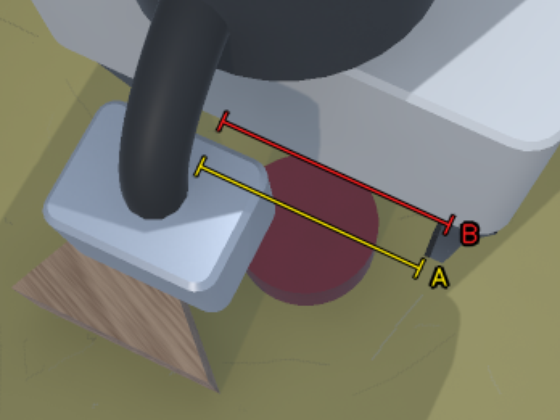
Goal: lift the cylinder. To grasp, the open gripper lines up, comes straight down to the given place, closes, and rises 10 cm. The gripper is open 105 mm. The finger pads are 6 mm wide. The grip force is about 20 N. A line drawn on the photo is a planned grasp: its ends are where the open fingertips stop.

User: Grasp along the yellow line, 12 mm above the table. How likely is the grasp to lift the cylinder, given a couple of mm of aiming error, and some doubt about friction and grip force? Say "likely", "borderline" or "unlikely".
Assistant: likely
